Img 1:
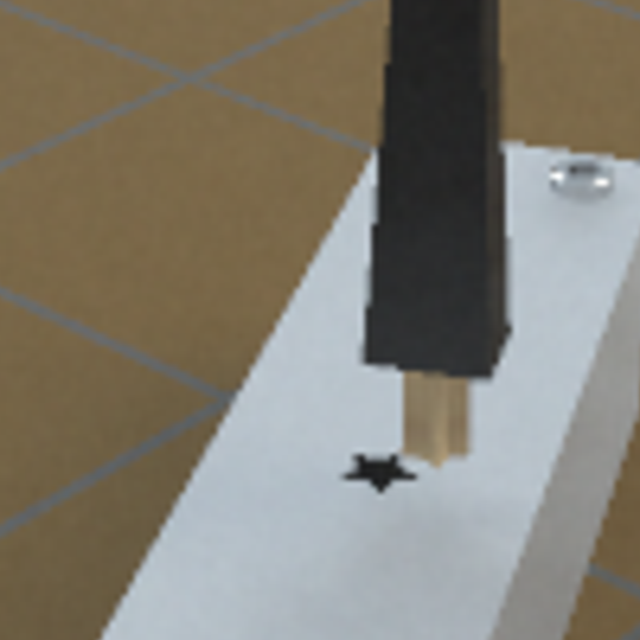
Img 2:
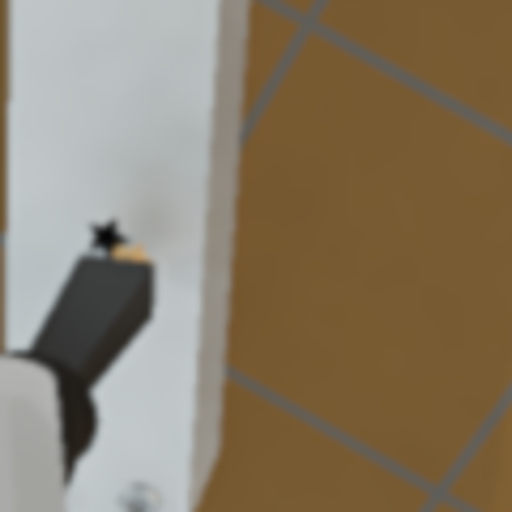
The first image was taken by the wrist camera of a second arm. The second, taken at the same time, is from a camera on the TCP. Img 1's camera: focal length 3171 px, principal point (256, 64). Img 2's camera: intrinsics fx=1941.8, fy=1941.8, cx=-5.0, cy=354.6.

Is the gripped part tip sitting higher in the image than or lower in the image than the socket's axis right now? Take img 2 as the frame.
lower
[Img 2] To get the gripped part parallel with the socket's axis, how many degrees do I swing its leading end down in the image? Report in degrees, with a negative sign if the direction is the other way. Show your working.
Leading end at (134, 258)
20 mm back along its center line: (84, 333)
If it were straight, that would be at (89, 332)
The difference has a component of 2.4 px down in the image
At about 9.56 px/mm, that's 2.4 / 9.56 = 0.3 mm
Its back end leans asin(0.3 / 20) = 1° that way, so its leading end points up in the image
=> 1
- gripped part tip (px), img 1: (434, 451)
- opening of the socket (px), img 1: (379, 471)
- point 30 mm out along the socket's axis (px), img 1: (398, 37)
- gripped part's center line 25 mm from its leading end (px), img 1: (442, 88)
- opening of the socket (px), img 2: (107, 238)
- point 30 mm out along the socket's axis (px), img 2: (32, 349)
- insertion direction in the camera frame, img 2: [0.28, -0.39, 0.87]
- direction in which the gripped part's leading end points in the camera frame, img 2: [0.30, -0.40, 0.86]
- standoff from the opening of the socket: 2.7 mm
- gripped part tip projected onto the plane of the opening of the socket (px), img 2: (140, 250)
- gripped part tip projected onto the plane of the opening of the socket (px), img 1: (432, 487)
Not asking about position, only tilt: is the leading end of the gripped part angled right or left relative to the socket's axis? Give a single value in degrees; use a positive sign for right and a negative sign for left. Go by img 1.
1
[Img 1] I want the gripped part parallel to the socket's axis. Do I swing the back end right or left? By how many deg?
right, 1°
